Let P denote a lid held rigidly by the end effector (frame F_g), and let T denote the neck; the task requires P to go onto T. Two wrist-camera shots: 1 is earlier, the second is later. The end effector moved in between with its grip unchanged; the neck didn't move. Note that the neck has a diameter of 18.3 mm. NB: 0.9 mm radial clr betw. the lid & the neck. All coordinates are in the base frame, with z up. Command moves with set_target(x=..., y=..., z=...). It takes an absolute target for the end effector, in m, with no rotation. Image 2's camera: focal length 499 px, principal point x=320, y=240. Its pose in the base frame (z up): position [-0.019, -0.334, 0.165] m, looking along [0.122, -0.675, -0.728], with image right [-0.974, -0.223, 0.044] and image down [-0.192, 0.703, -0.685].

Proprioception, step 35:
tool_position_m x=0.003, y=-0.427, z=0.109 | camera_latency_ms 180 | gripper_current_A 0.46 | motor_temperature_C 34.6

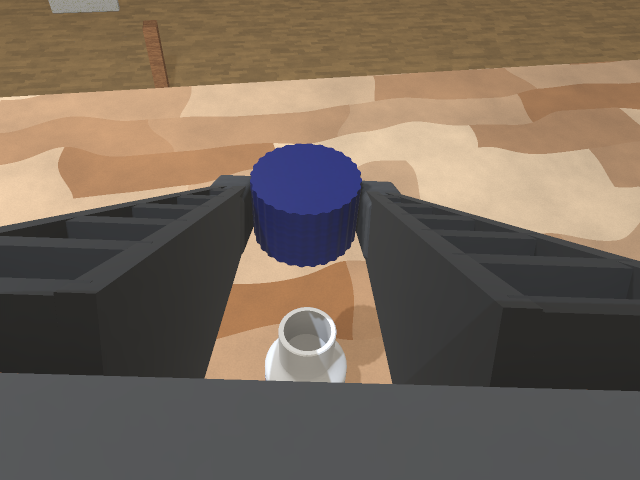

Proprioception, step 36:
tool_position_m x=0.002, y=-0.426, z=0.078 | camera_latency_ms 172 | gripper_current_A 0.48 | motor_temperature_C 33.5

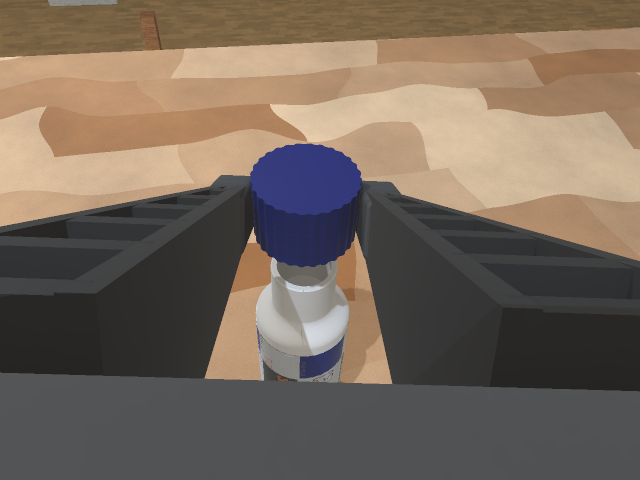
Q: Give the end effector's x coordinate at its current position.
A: 0.002
